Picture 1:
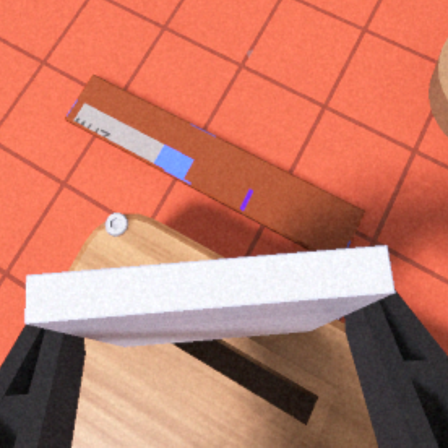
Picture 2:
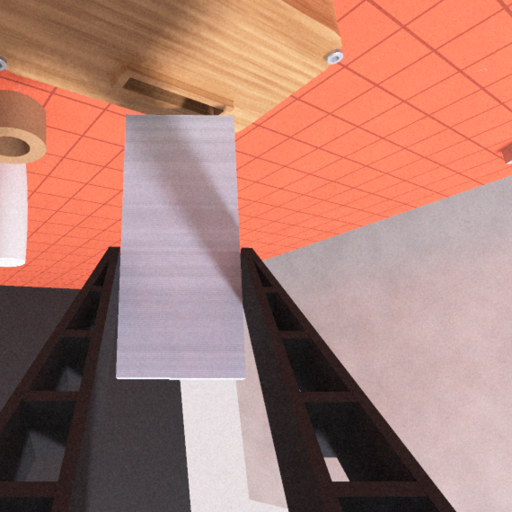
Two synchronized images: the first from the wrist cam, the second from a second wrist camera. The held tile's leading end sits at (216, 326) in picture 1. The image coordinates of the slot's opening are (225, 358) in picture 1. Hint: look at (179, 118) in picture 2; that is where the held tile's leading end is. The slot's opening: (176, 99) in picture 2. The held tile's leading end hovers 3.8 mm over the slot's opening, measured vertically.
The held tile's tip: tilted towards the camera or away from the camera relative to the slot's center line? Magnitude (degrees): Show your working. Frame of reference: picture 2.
If it were straight, the held tile would be seen about 57° from end-on
It's seen about 54° from end-on
Its tail end leans 57 - 54 = 3° towards the camera, so its tip points away from the camera
Answer: 3° away
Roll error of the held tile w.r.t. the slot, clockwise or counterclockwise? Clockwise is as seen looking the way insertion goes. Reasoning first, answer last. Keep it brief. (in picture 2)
Across its tip, its midline runs from (126, 118) to (232, 119)
Matched to the slot, that would run from (132, 99) to (220, 135)
So it's rolled about 33° counterclockwise
Answer: counterclockwise
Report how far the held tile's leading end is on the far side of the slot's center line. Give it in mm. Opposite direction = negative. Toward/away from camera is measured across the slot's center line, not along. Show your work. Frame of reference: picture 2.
Tip at (179, 118), slot at (176, 99)
Gap along the axis ≈ 3.8 mm
Pushed straight in, it lands at (178, 109)
Its miss has a component of 10.0 px away from the camera
Scale that way ≈ 1.64 px/mm
Offset = 10.0 / 1.64 = 6.1 mm
Answer: 6.1
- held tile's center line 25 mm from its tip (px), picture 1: (215, 320)
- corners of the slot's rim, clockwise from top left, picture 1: (151, 297), (318, 396), (306, 425), (138, 323)
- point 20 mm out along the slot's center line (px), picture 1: (216, 352)
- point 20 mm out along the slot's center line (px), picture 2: (180, 150)
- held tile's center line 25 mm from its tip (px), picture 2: (179, 179)
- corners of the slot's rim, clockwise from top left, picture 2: (130, 77), (224, 110), (214, 118), (121, 87)
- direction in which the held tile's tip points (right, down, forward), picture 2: [0.00, -0.96, 0.29]
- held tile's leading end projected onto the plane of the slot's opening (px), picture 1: (218, 328)
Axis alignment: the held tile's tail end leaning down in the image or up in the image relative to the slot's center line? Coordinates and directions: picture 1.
down
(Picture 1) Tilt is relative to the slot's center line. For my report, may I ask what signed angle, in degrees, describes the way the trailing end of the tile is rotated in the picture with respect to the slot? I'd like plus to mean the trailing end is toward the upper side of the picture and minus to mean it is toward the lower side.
-3°
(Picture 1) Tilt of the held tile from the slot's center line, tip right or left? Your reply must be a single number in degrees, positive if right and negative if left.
-5
